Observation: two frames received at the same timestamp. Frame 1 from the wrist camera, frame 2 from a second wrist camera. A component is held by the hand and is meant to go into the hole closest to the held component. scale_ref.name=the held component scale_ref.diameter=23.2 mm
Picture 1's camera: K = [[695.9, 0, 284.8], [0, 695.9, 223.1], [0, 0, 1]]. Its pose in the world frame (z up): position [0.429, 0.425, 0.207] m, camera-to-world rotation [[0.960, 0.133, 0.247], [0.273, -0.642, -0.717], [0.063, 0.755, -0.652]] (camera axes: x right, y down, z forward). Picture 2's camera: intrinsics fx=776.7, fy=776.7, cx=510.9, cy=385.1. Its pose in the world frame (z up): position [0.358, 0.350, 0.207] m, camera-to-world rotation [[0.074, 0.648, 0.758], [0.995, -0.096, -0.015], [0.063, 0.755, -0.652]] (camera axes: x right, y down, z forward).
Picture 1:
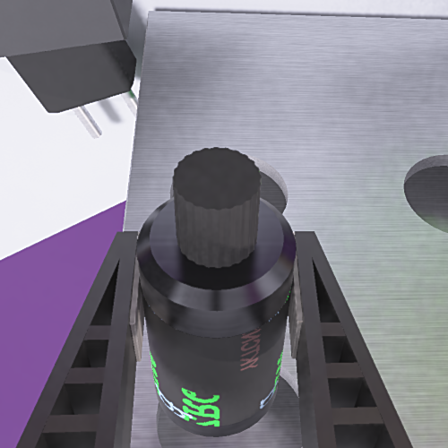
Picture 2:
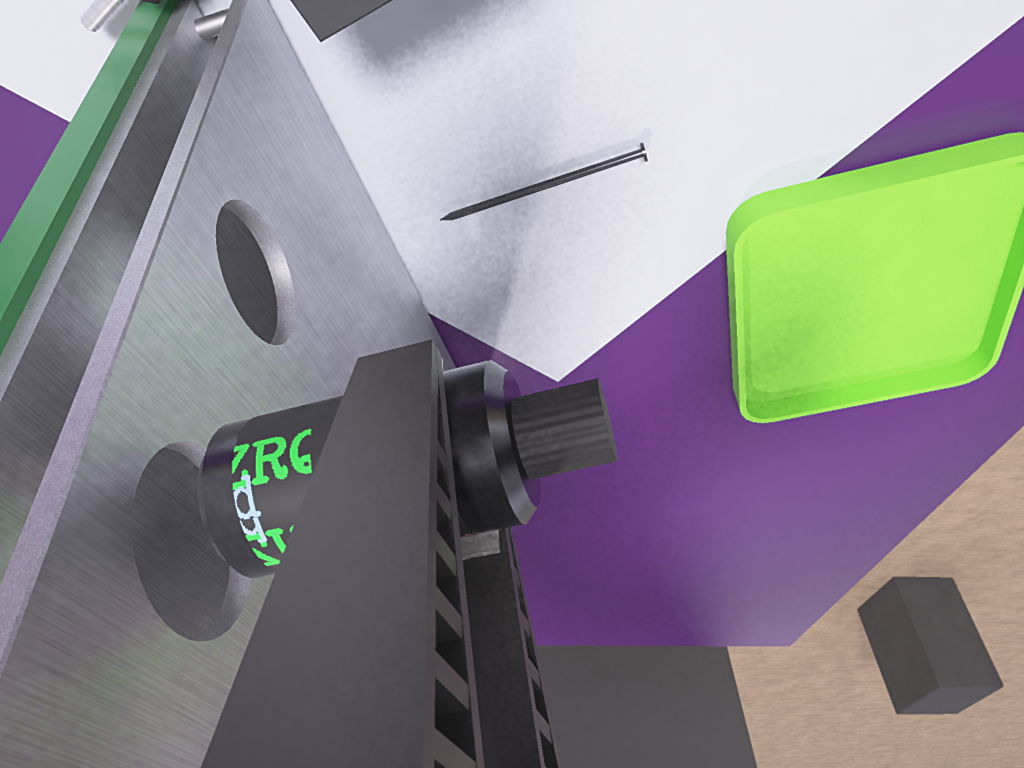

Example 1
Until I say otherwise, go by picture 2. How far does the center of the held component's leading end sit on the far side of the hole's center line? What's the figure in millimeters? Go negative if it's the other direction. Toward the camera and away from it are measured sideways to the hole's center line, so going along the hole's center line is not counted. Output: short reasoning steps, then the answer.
Picture 2: leading end at (236, 501), hole at (199, 538)
Picture 1: leading end at (217, 383), hole at (232, 414)
Let g be the gap along the axis, d the offset away from picture 2's camera, and s the offset downward in picture 2
s ≈ -4.1 mm
In picture 2 it looks 5.8 mm out along the axis: 0.84 g + 0.54 d + 0.01 s = 5.8
In picture 1 it looks -3.2 mm across the axis (right is positive): 0.78 d + 0.63 s = -3.2
Solving: g = 7.5 mm, d = -0.8 mm
=> -0.8

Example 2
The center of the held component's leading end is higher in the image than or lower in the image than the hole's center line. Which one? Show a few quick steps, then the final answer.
Leading end at (236, 501), hole at (199, 538)
Gap along the axis ≈ 7.5 mm
Pushed straight in, it lands at (191, 511)
Its miss has a component of 27.6 px toward the top of the picture
Scale that way ≈ 6.69 px/mm
Offset = 27.6 / 6.69 = 4.1 mm
=> Higher

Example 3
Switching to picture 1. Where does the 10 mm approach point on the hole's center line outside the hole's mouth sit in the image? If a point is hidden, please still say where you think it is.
(233, 390)

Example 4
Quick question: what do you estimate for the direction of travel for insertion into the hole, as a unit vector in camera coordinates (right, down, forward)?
[-0.07, 0.66, 0.75]

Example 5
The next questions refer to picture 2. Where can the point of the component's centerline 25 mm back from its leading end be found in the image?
(393, 466)

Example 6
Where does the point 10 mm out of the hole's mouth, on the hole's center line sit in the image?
(259, 525)

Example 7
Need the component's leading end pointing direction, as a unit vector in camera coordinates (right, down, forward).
[-0.96, 0.23, 0.17]

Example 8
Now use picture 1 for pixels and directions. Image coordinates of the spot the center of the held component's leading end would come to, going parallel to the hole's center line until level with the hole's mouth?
(217, 401)
